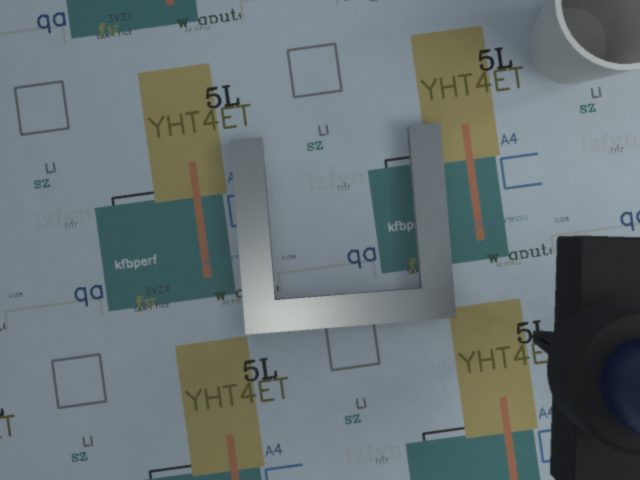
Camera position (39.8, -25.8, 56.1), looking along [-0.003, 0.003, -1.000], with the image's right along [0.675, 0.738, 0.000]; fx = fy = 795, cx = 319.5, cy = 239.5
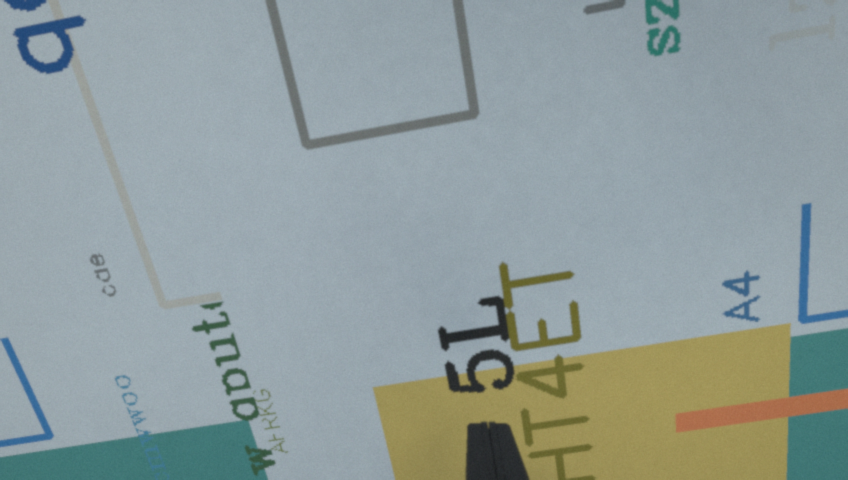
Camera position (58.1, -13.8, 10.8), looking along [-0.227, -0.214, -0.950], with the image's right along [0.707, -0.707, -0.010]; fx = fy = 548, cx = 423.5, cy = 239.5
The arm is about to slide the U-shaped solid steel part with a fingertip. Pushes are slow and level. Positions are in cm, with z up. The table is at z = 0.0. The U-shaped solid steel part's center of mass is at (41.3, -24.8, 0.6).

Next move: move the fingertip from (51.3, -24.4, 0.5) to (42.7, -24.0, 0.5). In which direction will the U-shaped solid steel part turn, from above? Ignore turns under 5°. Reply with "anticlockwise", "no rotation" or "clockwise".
anticlockwise
